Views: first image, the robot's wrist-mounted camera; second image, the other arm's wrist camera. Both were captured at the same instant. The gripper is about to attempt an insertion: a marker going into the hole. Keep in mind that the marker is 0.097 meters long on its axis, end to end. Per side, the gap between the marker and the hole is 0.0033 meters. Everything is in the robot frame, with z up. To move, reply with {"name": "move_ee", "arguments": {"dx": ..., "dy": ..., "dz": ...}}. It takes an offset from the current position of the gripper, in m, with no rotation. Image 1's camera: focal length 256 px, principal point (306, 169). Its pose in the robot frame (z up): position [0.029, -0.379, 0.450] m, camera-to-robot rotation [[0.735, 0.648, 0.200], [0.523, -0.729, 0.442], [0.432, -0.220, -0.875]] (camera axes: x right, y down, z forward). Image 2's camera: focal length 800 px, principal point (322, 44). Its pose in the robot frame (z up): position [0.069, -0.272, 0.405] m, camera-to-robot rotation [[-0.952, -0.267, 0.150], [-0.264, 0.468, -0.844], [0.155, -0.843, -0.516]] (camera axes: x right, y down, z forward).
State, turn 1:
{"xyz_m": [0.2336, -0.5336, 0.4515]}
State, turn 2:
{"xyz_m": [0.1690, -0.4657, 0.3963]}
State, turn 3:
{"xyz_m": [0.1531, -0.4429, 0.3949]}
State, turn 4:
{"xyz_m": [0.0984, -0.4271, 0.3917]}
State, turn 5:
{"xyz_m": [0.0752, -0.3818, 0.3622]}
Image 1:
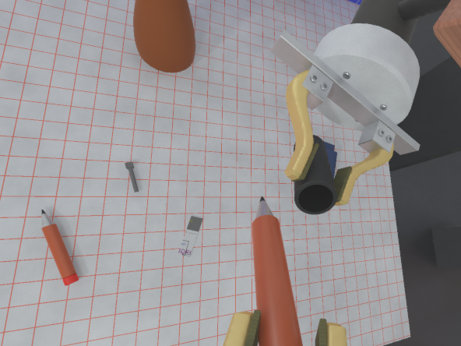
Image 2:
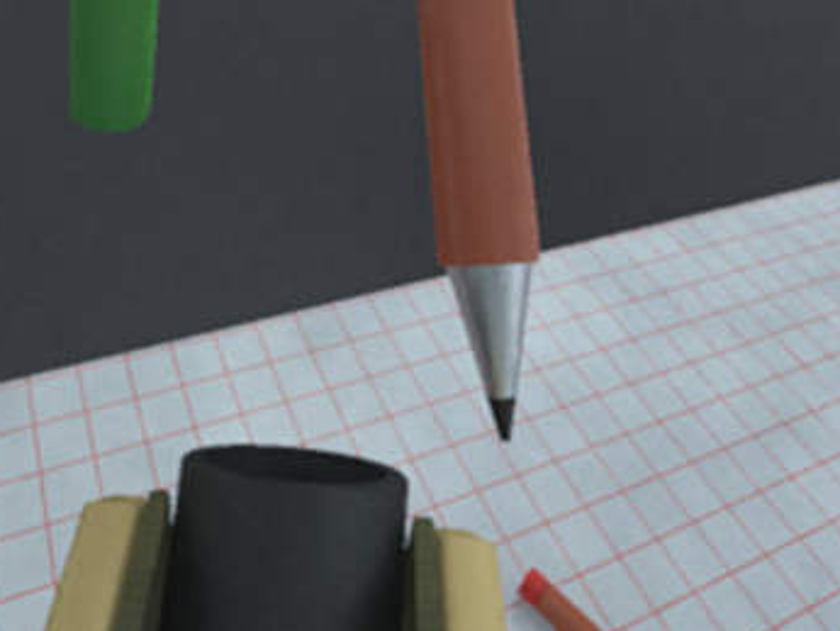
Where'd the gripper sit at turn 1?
[0.2336, -0.5336, 0.4515]
